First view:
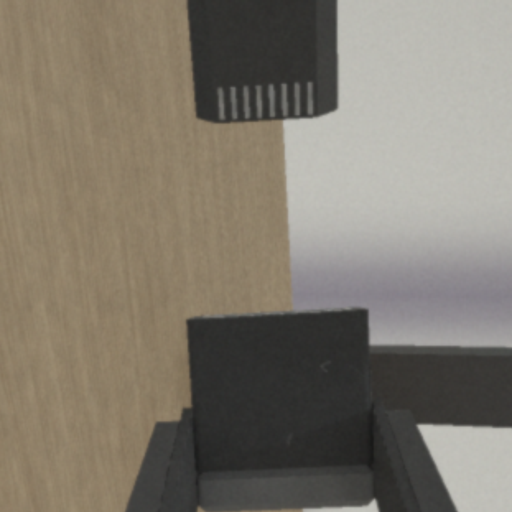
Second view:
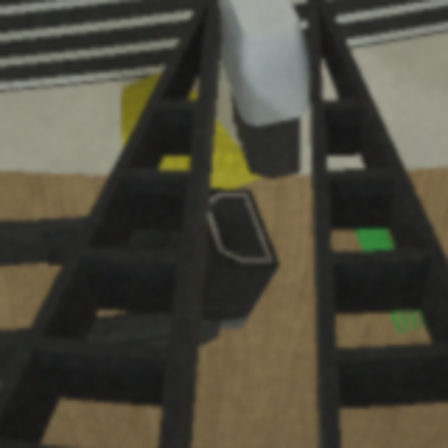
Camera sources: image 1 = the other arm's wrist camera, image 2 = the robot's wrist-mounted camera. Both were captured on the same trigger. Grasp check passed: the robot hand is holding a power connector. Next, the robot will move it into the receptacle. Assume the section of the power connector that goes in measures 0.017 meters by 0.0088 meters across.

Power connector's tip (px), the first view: [266, 113]
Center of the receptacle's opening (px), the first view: [276, 312]
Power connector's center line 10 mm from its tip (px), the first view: [262, 24]
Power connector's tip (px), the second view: [264, 146]
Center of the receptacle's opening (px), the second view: [235, 226]
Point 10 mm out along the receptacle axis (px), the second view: [251, 195]
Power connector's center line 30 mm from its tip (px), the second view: [260, 26]
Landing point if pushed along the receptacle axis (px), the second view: [224, 226]
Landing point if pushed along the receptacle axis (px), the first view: [276, 313]

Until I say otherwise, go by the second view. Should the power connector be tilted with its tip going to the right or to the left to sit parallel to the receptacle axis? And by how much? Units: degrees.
Left, 18°

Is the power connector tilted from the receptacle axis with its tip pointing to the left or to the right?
Right

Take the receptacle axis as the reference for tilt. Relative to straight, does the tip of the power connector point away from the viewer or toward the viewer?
away

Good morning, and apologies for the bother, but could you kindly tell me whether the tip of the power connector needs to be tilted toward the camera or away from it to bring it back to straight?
Toward

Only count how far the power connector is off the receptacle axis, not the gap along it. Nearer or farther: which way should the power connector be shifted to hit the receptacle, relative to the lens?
Farther

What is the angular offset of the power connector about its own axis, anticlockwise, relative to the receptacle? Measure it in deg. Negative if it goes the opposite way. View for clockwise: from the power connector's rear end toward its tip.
-1

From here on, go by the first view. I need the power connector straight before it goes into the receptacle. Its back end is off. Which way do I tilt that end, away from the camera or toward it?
Away from the camera.

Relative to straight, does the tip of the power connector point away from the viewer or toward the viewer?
away
